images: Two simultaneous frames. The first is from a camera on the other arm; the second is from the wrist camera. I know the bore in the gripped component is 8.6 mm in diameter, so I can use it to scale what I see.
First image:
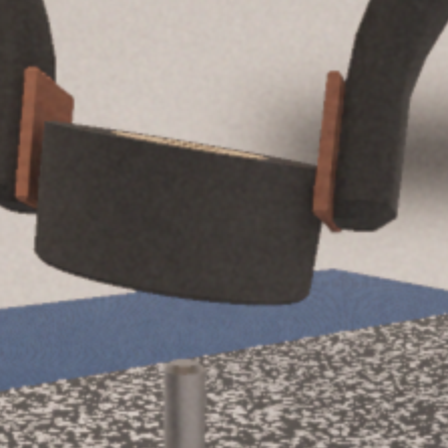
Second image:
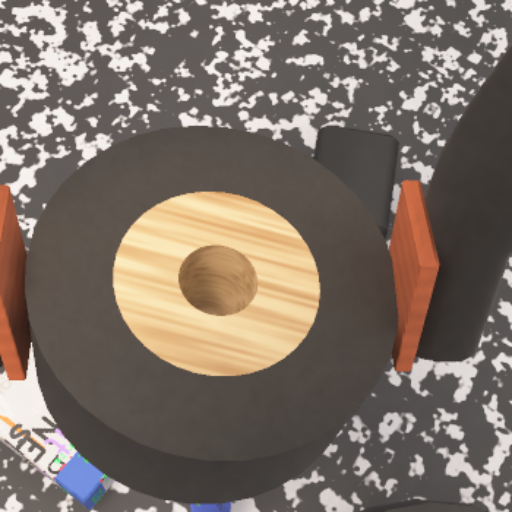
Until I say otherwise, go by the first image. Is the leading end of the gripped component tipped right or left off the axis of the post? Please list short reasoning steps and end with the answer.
Leading end at (173, 275)
10 mm back along its center line: (182, 204)
If it were straight, that would be at (172, 204)
The difference has a component of 10.0 px right
At about 7.0 px/mm, that's 10.0 / 7.0 = 1.4 mm
Its top leans asin(1.4 / 10) = 8° that way, so its leading end points left
Final answer: left
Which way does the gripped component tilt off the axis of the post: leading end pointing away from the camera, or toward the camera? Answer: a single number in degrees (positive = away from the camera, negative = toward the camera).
-1
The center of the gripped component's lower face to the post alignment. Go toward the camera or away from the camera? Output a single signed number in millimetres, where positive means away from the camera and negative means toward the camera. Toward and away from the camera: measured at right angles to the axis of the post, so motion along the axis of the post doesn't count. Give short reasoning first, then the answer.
The first image: leading end at (173, 275), post at (184, 362)
The second image: leading end at (200, 347), post at (204, 357)
Let g be the gap along the axis, d the offset away from the first image's camera, and s the offset to the right in the first image
s ≈ -1.6 mm
In the first image it looks 12.6 mm out along the axis: 0.97 g + 0.24 d = 12.6
In the second image it looks 1.2 mm out along the axis: 0.34 g + 0.89 d + 0.3 s = 1.2
Solving: g = 13.8 mm, d = -3.4 mm
Final answer: +3.4
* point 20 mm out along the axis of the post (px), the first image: (183, 228)
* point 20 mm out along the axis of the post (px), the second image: (201, 301)
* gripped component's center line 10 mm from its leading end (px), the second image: (209, 312)
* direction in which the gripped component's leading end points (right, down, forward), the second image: [-0.17, 0.40, 0.90]
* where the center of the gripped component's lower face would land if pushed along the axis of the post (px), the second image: (201, 381)
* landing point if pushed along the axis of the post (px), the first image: (174, 367)
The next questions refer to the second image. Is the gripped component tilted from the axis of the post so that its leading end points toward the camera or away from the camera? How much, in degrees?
toward, 3°
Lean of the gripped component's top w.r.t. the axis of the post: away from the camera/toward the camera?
away
